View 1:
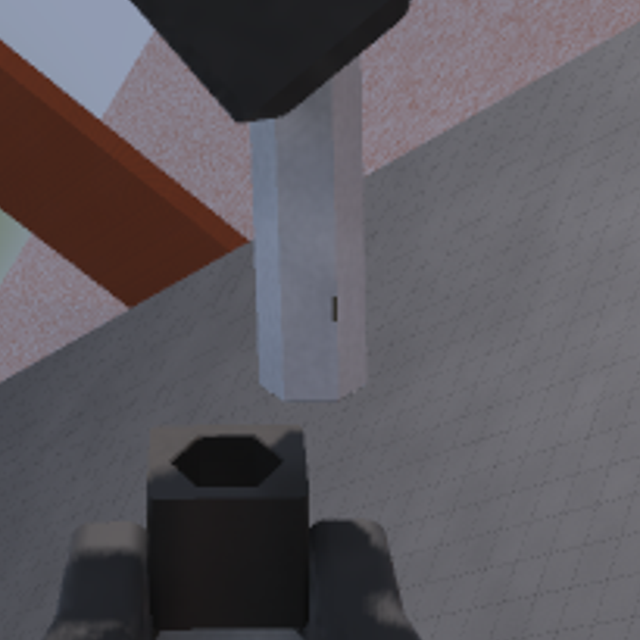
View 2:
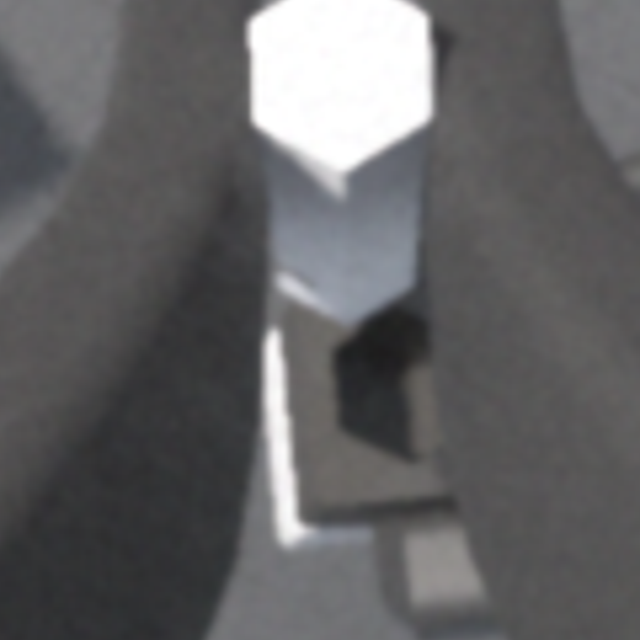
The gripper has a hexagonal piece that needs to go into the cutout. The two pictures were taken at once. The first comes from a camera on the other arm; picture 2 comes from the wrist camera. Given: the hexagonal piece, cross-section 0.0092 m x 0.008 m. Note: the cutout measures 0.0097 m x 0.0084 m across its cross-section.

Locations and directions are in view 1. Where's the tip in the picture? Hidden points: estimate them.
[312, 387]

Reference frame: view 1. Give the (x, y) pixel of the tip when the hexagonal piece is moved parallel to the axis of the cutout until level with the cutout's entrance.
[312, 439]

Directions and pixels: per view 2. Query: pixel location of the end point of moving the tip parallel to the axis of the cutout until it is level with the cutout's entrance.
[336, 266]

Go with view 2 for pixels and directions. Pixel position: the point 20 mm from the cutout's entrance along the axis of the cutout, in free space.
[452, 323]

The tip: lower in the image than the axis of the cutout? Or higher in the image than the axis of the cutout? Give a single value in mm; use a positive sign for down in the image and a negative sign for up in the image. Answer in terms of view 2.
-7.1

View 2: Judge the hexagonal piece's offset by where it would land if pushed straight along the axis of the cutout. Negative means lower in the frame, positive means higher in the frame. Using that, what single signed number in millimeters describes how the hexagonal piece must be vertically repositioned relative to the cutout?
-7.1 mm

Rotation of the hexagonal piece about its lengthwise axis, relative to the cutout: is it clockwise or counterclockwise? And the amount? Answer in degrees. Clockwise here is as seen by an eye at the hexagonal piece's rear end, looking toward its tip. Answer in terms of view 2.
Clockwise, 5°

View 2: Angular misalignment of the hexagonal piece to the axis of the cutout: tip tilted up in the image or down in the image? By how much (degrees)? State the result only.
Up, 2°

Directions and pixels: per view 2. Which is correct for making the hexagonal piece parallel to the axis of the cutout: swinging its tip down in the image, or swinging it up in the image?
Down

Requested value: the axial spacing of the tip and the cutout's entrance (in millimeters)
5.1 mm

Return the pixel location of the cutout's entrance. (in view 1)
[227, 460]

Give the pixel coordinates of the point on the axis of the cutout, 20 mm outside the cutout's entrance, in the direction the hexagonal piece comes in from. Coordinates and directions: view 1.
[223, 246]

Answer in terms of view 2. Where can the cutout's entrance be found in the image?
[403, 383]

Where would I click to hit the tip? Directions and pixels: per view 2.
[346, 249]

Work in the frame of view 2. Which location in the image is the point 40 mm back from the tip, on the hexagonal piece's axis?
[342, 109]

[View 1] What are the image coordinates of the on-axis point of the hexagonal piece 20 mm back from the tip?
[306, 160]

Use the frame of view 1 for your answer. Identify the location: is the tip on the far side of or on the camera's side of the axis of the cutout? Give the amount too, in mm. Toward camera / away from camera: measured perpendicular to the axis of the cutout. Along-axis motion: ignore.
Far side, 3.6 mm

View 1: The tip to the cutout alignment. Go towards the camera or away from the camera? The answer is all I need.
Towards
